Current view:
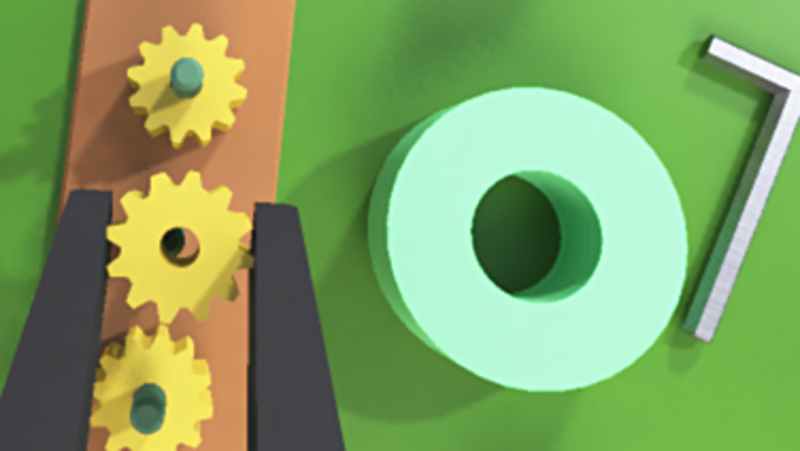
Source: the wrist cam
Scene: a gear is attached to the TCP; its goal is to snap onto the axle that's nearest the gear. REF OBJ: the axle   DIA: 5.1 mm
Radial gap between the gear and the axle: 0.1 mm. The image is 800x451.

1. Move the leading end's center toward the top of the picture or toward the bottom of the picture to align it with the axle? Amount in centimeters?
0.0 cm
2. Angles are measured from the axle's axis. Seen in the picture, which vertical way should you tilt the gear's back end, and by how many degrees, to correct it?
Up, 1.9°
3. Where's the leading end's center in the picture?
(182, 238)
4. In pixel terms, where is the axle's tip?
(167, 240)
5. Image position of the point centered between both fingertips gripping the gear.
(181, 222)
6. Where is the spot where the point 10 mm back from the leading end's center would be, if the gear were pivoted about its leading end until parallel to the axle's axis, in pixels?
(182, 240)
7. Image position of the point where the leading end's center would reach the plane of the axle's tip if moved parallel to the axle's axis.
(182, 238)
